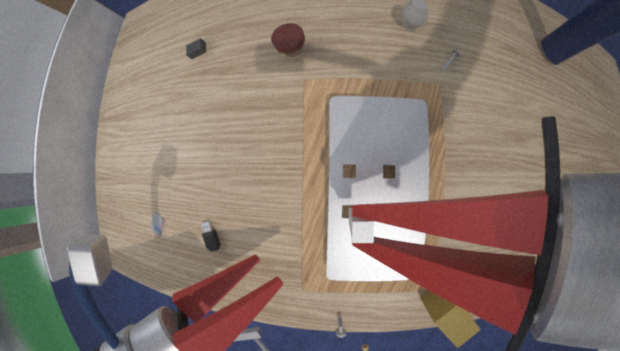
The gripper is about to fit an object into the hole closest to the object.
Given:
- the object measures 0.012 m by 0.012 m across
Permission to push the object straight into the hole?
Not yet. Move the object 4.7 mm left and 3.3 mm toward the bottom of the picture. Then slide it straight in.
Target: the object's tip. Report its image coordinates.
(356, 215)
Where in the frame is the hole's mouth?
(348, 211)
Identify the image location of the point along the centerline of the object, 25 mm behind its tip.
(358, 221)
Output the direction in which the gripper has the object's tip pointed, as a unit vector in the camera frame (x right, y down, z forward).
[0.14, 0.01, 0.99]
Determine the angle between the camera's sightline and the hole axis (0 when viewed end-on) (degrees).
11
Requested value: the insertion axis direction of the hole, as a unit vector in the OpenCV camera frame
[0.14, -0.02, 0.99]
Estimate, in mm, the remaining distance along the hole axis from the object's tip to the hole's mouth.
Unclear from nearly end-on: roughly 25 to 47 mm. A look from the side would settle it.
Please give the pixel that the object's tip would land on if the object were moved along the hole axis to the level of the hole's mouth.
(353, 208)
